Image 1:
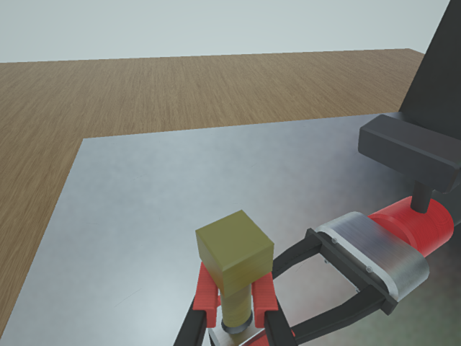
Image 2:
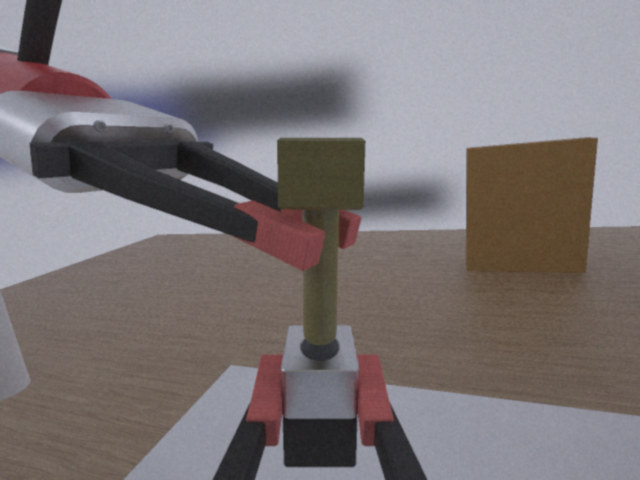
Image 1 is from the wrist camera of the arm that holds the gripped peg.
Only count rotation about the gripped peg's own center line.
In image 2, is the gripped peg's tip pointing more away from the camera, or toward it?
Away
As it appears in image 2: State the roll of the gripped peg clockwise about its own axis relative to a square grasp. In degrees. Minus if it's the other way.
-32
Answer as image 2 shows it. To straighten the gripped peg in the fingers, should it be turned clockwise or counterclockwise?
Clockwise
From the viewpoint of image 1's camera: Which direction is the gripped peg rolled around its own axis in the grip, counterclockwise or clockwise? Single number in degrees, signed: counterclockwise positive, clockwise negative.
32
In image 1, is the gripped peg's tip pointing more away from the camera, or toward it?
Away
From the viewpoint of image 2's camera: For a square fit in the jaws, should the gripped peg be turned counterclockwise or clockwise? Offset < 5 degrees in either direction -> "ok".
Clockwise
